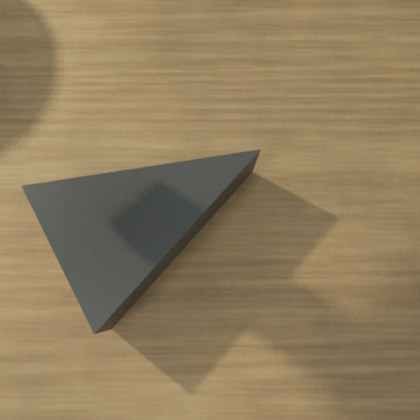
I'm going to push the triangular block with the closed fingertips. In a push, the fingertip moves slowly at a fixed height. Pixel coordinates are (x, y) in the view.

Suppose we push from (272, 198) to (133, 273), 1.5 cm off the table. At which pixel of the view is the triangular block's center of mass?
(133, 227)

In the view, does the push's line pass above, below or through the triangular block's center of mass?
Below it

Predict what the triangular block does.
It slides, and turns clockwise by about 5° (seen from above).
